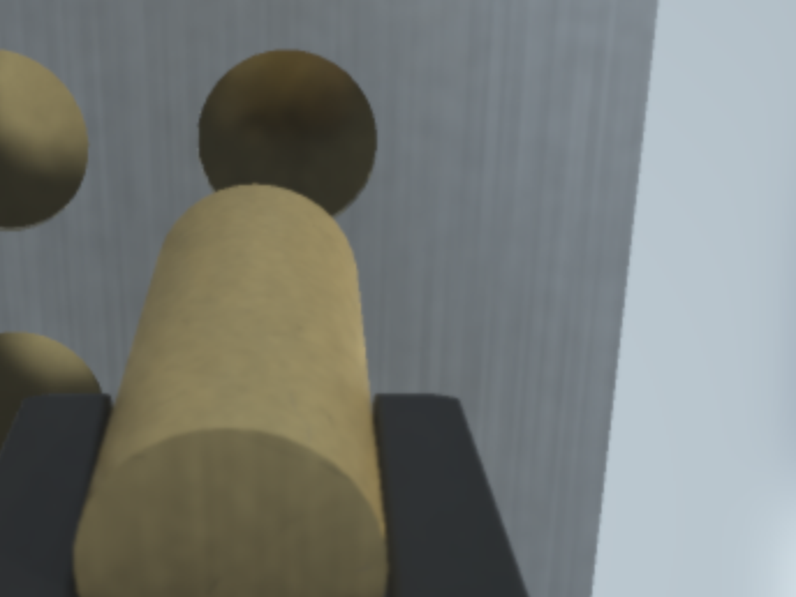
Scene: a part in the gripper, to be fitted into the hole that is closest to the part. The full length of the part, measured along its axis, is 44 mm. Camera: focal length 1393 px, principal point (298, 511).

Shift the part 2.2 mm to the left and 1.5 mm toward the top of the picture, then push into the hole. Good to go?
No. That move goes the wrong way. Move the part 2.2 mm to the right and 1.5 mm toward the top of the picture. Then guide it straight in.

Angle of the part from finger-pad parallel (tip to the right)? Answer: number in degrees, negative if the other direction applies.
0
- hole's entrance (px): (286, 143)
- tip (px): (256, 284)
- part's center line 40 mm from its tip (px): (234, 533)
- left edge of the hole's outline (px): (196, 143)
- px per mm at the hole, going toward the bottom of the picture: 9.5
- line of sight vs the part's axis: 19 degrees
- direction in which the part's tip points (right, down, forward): [0.00, -0.47, 0.88]
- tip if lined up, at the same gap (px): (283, 265)
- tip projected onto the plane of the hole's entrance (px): (266, 157)
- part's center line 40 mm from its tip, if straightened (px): (237, 517)
